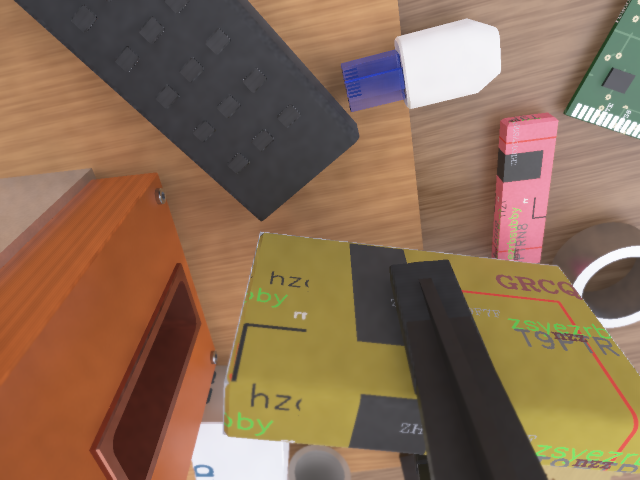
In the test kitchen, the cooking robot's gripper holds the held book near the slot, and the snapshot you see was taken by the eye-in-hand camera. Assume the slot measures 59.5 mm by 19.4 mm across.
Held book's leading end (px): [244, 316]

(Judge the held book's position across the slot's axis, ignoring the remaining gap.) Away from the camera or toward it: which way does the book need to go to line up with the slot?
away

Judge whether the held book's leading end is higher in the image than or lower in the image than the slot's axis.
Higher
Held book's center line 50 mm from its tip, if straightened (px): [446, 298]

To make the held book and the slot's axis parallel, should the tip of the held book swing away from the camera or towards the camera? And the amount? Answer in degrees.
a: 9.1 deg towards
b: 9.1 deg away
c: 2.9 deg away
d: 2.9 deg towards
b

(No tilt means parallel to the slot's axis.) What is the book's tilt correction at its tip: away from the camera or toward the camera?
The tip needs 9.1° away from the camera.
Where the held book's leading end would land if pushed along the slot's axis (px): [144, 326]
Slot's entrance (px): [164, 369]

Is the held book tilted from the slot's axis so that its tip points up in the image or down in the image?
Up

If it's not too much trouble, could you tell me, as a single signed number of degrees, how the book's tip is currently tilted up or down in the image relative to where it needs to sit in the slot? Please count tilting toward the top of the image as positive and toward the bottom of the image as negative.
+10.8°
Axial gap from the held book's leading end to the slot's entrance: 25.6 mm
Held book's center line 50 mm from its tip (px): [440, 337]
